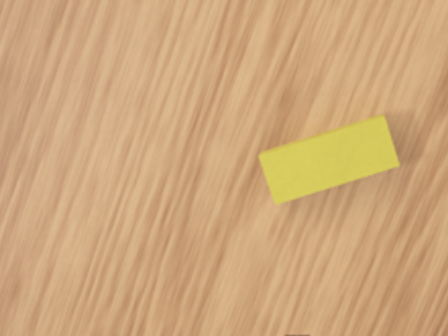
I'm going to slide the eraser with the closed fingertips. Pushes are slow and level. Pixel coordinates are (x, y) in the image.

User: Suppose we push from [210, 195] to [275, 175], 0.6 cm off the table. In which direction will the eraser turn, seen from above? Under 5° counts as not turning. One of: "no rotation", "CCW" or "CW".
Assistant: no rotation
